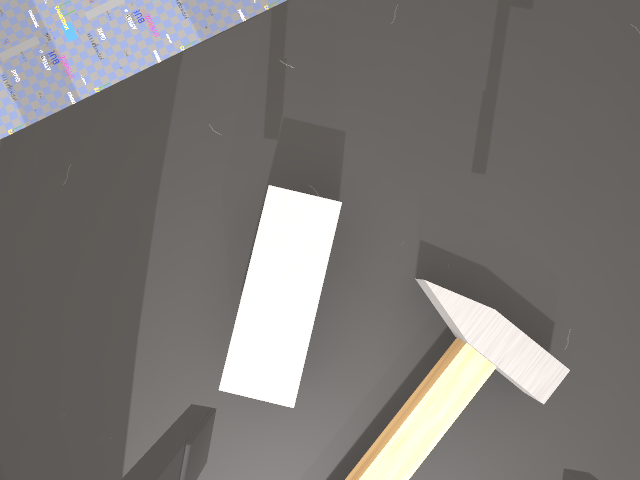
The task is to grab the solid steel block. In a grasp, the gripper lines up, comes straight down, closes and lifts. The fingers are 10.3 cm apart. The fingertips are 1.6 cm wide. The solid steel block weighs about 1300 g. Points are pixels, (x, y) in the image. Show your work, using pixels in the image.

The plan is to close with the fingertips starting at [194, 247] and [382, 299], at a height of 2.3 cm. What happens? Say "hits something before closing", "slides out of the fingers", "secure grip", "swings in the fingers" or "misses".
Way in: clear.
The fingers overlap it by 2.3 cm from their tips.
Width at the pads: 3.6 cm
Once gripped, the pads press on it head-on.
Weight: about 1300 g
Center of mass: [284, 292], 1.0 cm horizontally from the middle of where it's gripped
The pads can hold that.
Answer: secure grip
